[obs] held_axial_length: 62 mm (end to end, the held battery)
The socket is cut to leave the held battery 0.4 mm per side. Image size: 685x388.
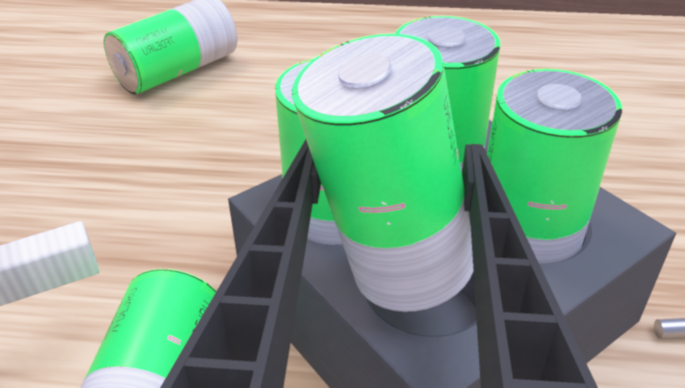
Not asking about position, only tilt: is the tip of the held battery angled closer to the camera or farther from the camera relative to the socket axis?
Farther
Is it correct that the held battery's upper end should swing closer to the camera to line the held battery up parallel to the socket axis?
No
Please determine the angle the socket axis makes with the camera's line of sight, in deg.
43
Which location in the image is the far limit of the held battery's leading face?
[417, 220]
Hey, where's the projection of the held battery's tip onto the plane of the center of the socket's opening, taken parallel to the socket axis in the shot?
[411, 290]
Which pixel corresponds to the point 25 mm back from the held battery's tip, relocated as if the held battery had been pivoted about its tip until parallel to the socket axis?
[419, 192]
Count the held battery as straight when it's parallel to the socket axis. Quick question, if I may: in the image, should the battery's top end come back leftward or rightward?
It should come back 13° rightward.
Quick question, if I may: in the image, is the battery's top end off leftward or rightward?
It is off 13° leftward.
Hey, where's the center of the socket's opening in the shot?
[427, 284]
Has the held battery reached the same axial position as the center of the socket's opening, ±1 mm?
No
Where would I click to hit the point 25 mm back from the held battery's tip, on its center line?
[396, 196]
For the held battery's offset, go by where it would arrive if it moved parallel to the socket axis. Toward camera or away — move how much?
3 mm away from the camera.
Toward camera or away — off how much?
3 mm toward the camera.
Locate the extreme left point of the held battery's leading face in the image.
[355, 265]
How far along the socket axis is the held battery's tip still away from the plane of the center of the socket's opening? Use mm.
11 mm
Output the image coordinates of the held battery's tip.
[413, 263]
